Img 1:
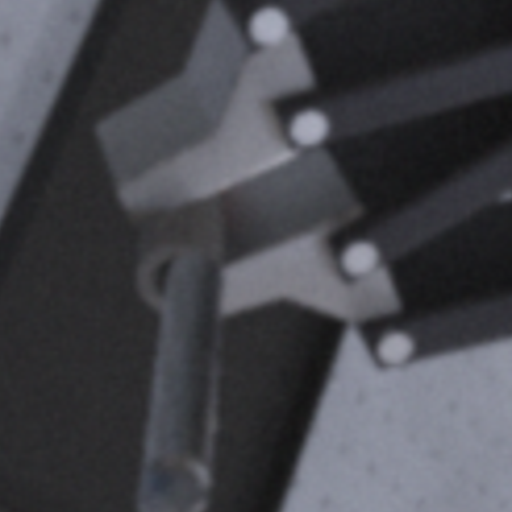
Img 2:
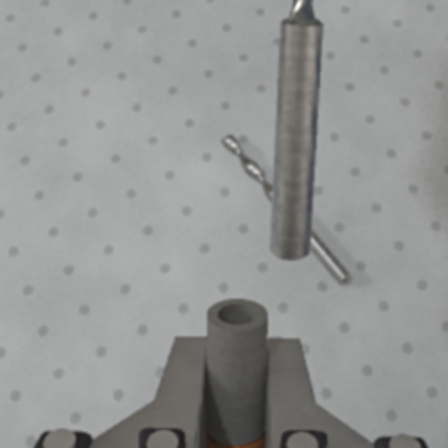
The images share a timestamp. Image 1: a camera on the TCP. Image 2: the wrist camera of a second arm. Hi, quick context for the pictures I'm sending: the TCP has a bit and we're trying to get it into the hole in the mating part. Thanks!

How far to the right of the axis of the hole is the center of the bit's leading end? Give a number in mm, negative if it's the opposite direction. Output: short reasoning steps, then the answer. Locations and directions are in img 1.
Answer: Leading end at (196, 275), hole at (179, 280)
Gap along the axis ≈ 13.9 mm
Pushed straight in, it lands at (197, 213)
Its miss has a component of 16.0 px right
Scale that way ≈ 8.14 px/mm
Offset = 16.0 / 8.14 = 2.0 mm
Answer: 2.0
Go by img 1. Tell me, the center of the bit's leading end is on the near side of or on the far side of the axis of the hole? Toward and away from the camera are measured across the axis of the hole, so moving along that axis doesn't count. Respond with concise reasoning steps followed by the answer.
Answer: Img 1: leading end at (196, 275), hole at (179, 280)
Img 2: leading end at (289, 253), hole at (237, 314)
Let g be the gap along the axis, d the offset away from img 1's camera, and s the offset to the right in img 1
s ≈ 2.0 mm
In img 1 it looks -0.7 mm out along the axis: 0.54 g + 0.84 d - 0.01 s = -0.7
In img 2 it looks 9.2 mm out along the axis: 0.87 g + 0.2 d - 0.46 s = 9.2
Solving: g = 13.9 mm, d = -9.7 mm
Answer: Near side
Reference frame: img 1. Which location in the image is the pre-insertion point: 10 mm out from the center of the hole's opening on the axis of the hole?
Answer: (177, 326)
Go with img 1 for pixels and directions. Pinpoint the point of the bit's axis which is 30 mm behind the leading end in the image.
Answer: (180, 438)
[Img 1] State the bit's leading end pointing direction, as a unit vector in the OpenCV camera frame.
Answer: [0.04, -0.42, 0.91]
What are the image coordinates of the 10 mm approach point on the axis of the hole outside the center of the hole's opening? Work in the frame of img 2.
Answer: (238, 260)
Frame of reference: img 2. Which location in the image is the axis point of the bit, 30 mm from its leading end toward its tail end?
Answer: (299, 67)
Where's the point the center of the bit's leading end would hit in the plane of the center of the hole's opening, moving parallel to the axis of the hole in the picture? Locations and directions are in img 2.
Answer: (287, 332)
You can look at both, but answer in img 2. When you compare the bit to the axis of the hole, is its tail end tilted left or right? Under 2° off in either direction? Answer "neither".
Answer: neither
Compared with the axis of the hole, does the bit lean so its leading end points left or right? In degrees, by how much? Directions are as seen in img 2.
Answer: Left, 1°
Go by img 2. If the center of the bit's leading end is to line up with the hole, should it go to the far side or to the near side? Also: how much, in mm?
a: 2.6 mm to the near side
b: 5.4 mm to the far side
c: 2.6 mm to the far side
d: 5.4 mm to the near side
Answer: b
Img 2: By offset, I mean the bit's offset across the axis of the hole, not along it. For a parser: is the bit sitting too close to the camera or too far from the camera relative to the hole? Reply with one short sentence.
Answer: It is too close to the camera.
